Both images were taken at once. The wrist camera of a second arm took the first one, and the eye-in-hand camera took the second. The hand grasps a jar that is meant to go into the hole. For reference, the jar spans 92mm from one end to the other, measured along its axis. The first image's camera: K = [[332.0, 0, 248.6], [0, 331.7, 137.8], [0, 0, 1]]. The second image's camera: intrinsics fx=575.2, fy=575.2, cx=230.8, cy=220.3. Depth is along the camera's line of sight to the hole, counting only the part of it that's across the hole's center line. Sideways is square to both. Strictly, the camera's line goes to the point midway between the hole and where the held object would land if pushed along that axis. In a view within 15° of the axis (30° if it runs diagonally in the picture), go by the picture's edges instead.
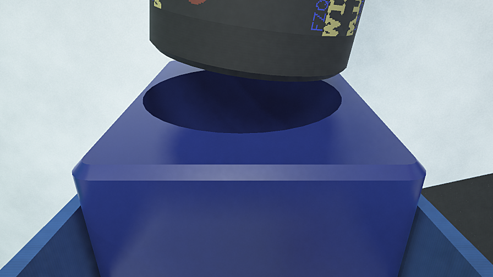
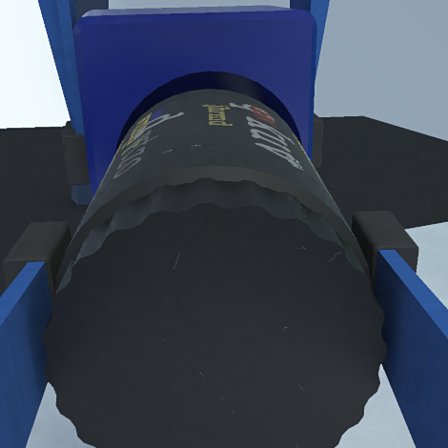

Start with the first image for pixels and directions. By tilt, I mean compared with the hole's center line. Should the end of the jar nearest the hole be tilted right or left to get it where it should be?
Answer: right
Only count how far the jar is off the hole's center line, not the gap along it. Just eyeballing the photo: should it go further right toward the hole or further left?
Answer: It should go further left.
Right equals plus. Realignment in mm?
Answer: -2.1 mm
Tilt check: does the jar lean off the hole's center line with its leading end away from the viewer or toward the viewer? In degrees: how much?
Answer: 0°
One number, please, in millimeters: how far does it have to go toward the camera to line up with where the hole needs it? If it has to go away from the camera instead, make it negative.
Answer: +1.6 mm
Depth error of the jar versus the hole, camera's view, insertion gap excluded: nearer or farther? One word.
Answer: farther
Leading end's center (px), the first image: (248, 53)
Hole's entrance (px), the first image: (242, 91)
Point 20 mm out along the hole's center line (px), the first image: (242, 29)
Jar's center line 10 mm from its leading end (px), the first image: (253, 20)
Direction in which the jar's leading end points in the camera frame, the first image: [-0.14, 0.89, 0.44]
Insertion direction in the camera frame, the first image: [0.00, 0.90, 0.44]
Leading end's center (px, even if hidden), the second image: (211, 185)
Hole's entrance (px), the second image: (211, 168)
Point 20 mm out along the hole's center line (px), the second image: (221, 188)
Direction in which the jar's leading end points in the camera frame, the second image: [-0.04, -0.39, 0.92]
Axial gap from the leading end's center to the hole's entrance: 12.5 mm
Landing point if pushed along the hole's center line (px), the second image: (205, 173)
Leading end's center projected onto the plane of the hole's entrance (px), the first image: (248, 90)
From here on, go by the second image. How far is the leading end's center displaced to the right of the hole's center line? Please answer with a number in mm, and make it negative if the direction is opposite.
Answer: -2.5
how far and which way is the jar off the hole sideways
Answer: 2.5 mm left
